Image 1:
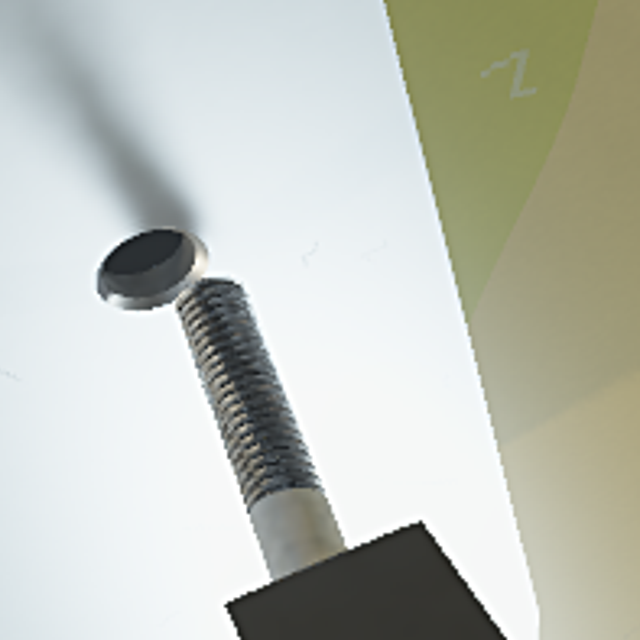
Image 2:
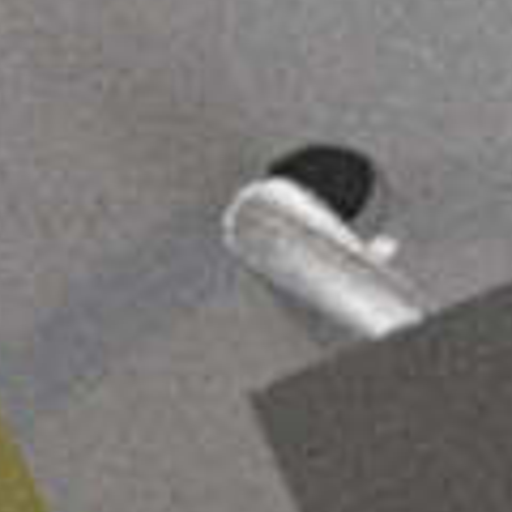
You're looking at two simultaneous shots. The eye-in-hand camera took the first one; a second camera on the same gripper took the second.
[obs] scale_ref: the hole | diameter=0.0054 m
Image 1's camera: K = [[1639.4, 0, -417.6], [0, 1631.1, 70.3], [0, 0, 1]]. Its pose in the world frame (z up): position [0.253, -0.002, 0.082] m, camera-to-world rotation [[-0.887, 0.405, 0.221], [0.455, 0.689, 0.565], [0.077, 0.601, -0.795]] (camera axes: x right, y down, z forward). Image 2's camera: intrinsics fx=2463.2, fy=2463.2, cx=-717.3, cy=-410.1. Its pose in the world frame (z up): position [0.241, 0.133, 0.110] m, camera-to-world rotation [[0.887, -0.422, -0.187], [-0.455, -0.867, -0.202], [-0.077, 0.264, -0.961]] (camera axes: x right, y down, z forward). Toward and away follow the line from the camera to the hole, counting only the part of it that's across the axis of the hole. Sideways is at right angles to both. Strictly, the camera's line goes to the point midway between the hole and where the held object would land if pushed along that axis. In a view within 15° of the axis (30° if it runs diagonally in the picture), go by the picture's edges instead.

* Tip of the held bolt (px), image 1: (209, 295)
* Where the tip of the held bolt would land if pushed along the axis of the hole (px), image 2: (259, 201)
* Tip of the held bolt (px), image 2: (273, 225)
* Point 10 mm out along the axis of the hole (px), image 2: (417, 351)
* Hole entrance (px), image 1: (152, 270)
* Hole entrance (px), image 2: (326, 211)
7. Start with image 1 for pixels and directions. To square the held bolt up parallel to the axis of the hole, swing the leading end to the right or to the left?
Left
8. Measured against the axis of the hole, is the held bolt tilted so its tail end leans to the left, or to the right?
Left
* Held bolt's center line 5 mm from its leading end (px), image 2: (323, 275)
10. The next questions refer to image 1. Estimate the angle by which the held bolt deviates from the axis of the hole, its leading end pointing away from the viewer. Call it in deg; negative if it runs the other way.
-6
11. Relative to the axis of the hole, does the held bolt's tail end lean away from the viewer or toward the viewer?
Away
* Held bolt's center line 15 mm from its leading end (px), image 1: (300, 541)
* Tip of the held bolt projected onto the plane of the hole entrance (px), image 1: (196, 272)
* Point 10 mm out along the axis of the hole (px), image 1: (220, 405)
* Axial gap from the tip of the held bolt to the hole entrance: 1.9 mm
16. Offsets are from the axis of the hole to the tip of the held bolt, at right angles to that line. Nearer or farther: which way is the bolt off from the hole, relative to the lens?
Farther
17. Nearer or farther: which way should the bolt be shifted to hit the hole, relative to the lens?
Nearer
